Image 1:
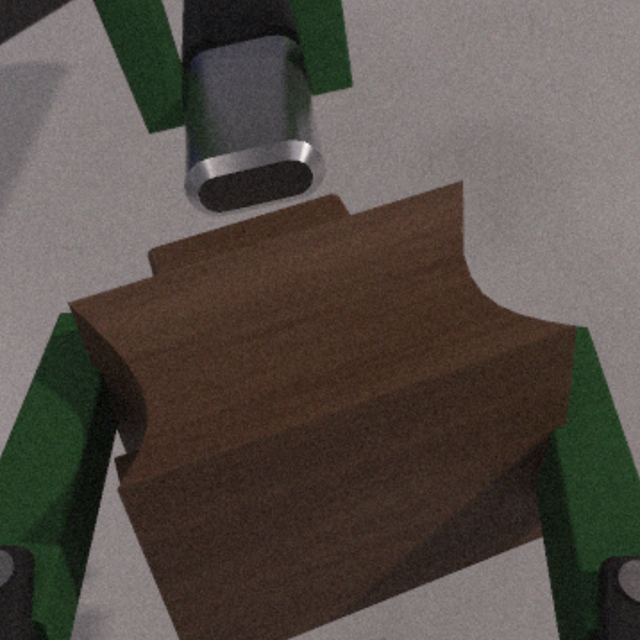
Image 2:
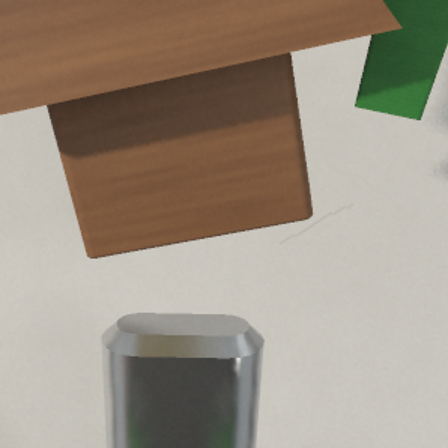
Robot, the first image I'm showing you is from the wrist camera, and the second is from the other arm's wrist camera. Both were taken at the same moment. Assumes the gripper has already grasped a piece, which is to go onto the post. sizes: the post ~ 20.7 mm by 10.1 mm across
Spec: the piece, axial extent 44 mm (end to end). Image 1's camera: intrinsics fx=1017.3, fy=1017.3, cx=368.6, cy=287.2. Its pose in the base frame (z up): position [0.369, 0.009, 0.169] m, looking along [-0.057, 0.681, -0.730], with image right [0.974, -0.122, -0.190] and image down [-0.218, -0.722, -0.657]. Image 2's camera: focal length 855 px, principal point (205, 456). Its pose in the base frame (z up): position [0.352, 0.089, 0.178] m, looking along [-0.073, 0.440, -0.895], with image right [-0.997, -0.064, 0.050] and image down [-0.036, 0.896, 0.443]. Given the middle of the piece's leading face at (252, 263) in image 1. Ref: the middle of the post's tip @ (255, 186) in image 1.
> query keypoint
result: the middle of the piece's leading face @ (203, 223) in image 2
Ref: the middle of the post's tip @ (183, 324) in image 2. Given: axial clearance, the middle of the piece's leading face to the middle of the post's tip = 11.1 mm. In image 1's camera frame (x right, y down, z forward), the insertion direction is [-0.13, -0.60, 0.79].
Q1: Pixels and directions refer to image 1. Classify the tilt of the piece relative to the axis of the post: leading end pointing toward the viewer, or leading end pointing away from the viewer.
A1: toward
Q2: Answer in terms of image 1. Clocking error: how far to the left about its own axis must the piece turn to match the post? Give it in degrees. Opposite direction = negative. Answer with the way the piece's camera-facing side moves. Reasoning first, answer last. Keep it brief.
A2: Across its leading end, its midline runs from (158, 293) to (343, 235)
Matched to the post, that would run from (160, 299) to (342, 229)
So it's rolled about 5° to the right
Final answer: 5
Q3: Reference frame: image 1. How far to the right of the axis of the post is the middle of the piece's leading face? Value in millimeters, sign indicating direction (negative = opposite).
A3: -1.3
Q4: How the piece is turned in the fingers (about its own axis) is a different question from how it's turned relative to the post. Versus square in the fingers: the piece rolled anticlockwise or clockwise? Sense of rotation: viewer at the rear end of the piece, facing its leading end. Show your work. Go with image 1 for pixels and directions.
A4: Across its leading end, its midline runs from (158, 293) to (343, 235)
Square in the fingers, that would run from (156, 284) to (343, 244)
So it's rolled about 7° anticlockwise
Final answer: anticlockwise
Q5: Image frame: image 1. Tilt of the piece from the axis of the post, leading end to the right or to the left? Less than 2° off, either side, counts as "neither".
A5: left
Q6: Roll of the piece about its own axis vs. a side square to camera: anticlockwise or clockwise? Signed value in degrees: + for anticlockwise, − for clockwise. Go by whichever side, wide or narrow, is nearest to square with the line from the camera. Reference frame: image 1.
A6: -10
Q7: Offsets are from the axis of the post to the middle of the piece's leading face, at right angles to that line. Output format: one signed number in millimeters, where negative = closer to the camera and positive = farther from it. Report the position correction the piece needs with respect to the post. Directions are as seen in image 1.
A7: -5.5
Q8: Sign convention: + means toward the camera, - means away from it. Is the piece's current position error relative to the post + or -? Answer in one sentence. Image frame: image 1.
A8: The error is -.
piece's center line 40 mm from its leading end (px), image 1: (358, 484)
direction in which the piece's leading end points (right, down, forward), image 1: [-0.37, -0.63, 0.68]
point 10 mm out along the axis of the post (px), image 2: (184, 247)
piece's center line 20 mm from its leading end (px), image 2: (167, 46)
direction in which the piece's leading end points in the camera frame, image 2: [0.20, 0.87, 0.46]
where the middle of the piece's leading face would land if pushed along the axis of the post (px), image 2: (200, 306)
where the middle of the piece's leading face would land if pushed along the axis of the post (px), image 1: (249, 219)
